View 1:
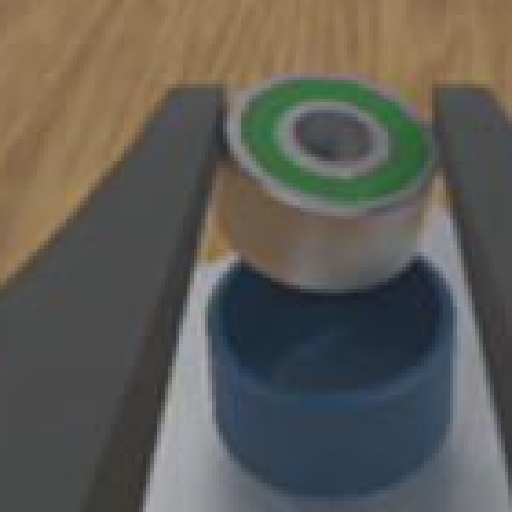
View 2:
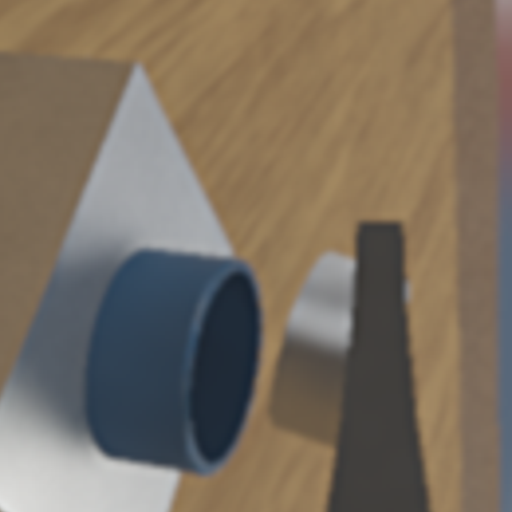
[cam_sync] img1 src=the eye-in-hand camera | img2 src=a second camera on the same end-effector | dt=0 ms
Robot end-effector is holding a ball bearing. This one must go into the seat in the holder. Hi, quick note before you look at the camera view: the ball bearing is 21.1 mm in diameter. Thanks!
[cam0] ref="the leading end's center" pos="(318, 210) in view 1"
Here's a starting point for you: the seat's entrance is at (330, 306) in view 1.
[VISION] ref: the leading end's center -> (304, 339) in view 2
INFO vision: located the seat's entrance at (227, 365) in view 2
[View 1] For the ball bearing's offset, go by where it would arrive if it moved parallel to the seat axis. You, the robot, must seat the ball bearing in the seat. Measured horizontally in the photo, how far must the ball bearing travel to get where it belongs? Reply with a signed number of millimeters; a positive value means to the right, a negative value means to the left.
+0.9 mm
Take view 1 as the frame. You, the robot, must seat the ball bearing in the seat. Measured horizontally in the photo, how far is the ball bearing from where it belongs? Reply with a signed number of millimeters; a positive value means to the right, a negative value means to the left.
-0.9 mm
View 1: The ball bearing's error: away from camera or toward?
Away from the camera.
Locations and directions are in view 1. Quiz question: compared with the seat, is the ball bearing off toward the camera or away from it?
Away from it
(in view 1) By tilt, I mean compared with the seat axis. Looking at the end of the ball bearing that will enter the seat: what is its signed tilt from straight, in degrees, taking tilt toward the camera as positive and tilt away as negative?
-4°
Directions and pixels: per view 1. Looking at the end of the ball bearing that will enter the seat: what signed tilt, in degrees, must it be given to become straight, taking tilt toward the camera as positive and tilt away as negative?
4°
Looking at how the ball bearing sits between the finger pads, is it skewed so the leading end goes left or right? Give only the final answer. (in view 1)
left
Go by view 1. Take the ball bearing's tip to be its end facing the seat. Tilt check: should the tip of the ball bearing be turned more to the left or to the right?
right
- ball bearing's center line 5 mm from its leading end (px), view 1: (326, 171)
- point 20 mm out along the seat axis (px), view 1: (325, 138)
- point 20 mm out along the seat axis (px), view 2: (394, 389)
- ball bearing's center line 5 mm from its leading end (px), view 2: (344, 352)
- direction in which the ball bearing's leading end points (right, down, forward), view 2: [-0.94, -0.25, 0.24]
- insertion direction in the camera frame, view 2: [-0.96, -0.06, 0.28]
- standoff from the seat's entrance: 7.9 mm
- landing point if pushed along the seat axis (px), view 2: (241, 330)
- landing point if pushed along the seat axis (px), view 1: (320, 272)
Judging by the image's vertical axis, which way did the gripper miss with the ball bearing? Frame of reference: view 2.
Up
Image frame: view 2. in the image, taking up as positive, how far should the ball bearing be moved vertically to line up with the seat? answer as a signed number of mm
-4.1 mm
